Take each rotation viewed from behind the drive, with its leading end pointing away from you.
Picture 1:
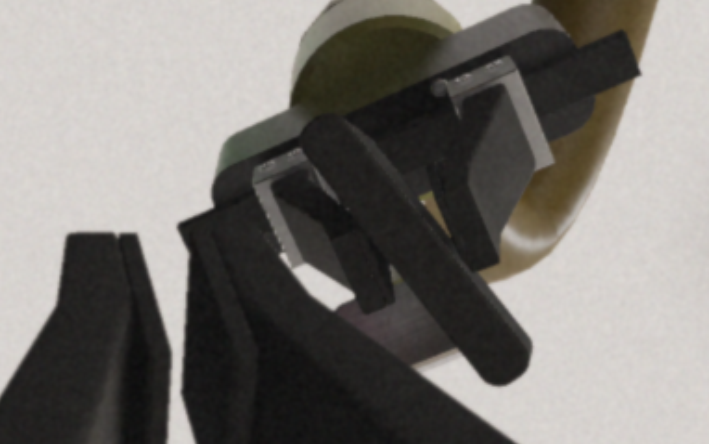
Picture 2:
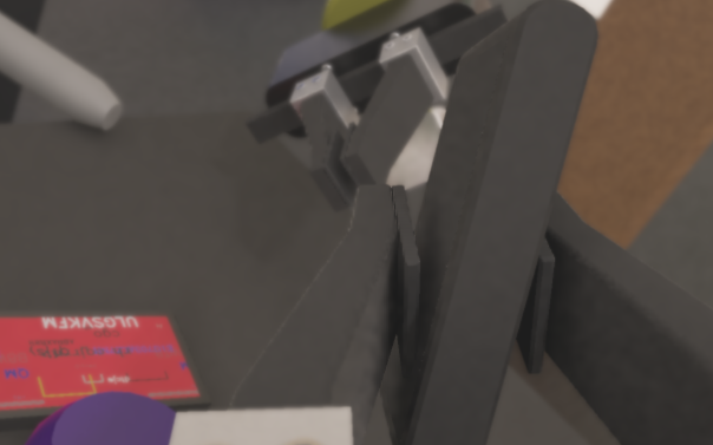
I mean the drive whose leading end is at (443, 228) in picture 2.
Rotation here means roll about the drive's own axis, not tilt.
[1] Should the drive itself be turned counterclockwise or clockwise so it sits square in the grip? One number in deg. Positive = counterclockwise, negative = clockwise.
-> +16
